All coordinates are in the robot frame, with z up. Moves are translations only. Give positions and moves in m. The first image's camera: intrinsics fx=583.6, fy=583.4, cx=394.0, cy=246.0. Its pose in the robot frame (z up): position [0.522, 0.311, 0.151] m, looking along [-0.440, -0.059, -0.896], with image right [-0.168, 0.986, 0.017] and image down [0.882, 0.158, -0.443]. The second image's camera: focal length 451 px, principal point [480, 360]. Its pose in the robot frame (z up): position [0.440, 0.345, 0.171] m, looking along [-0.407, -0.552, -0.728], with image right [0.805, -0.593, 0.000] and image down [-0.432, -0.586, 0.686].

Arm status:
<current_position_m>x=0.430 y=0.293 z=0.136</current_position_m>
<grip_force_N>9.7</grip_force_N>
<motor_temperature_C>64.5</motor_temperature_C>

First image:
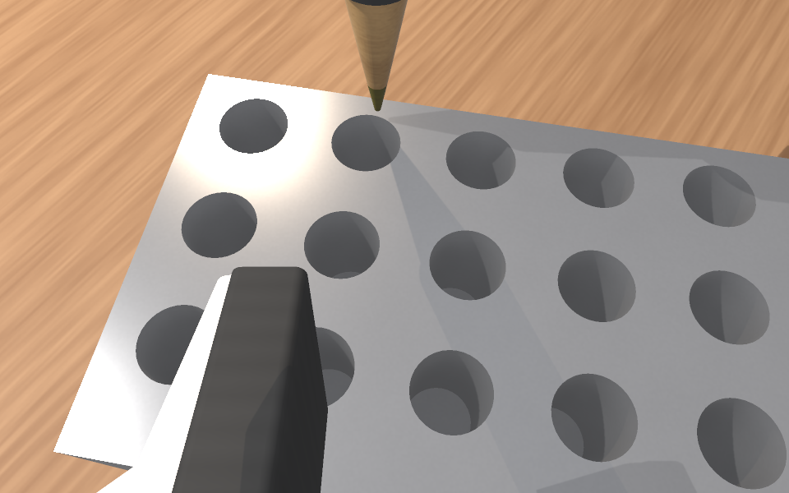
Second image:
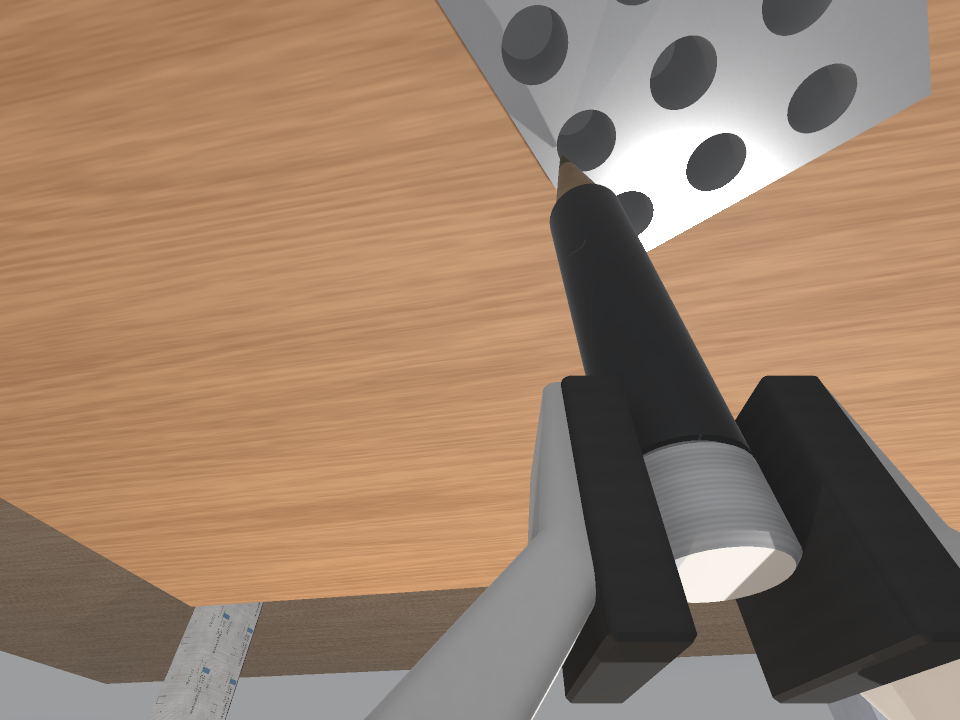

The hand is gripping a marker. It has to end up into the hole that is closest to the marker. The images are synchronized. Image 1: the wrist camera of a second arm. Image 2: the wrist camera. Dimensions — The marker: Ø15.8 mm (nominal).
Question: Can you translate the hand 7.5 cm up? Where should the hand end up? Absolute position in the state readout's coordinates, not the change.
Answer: x=0.430 y=0.293 z=0.211
